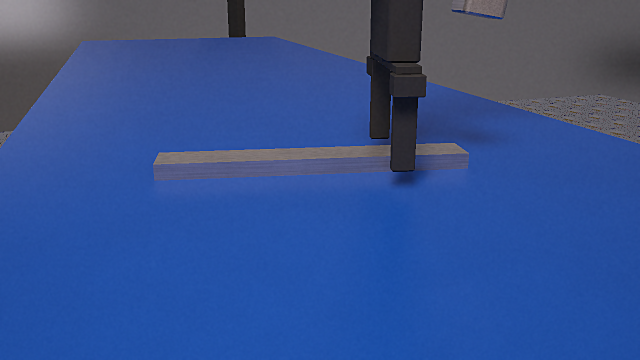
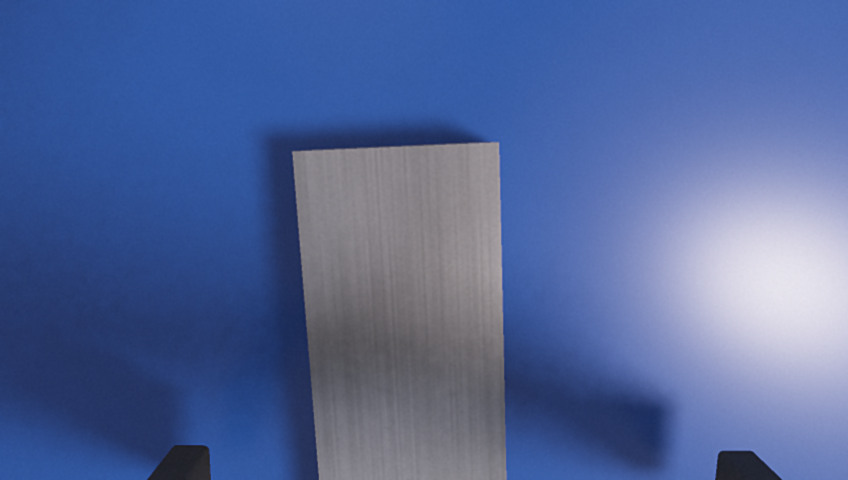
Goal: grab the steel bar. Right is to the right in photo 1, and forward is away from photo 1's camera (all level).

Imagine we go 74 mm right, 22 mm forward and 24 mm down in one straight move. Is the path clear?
No
